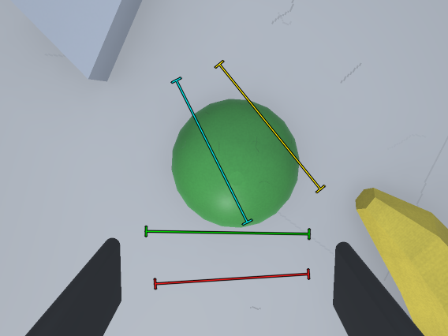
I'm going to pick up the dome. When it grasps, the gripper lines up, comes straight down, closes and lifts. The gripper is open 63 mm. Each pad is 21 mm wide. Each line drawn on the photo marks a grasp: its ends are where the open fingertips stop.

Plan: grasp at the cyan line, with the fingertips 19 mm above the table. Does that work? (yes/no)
no
